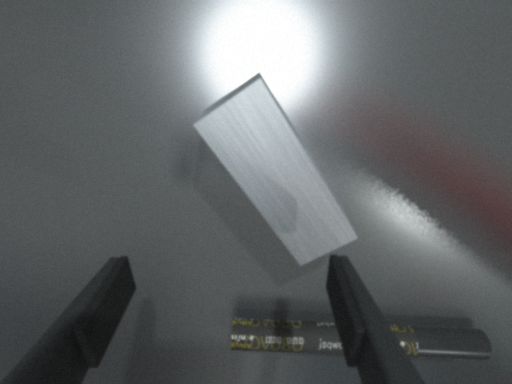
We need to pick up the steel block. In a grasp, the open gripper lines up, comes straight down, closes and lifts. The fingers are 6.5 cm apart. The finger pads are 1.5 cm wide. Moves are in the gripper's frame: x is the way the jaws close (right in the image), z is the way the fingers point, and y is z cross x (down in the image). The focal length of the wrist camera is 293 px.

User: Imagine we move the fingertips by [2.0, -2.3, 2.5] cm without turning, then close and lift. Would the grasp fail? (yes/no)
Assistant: no

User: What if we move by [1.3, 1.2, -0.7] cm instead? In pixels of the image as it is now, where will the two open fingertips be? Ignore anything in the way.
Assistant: [170, 315] and [367, 314]

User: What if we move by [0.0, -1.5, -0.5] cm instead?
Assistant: [115, 244] and [336, 243]

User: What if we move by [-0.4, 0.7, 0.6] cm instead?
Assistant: [132, 276] and [311, 275]

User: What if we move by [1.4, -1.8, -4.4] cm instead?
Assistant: [97, 370] and [474, 369]

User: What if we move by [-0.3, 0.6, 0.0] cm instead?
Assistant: [127, 284] and [316, 283]
